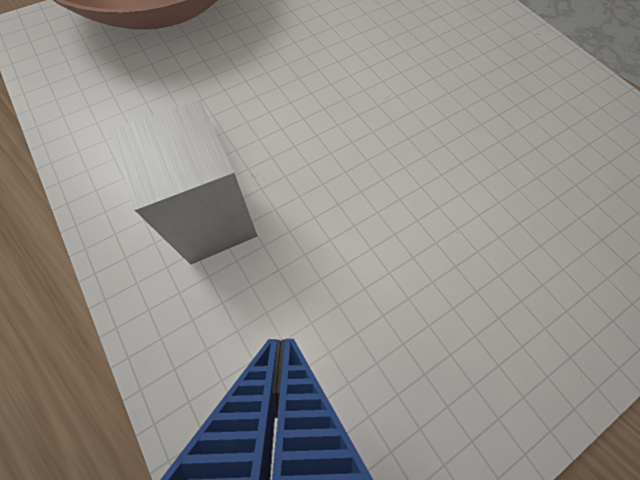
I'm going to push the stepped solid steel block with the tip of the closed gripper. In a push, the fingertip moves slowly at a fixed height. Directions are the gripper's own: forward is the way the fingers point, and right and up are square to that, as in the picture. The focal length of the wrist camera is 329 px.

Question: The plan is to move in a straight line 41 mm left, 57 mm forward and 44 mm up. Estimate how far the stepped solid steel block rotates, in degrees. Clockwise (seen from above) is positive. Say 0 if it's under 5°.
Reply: 0

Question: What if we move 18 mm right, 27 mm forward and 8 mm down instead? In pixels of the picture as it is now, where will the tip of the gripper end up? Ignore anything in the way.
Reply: [328, 316]
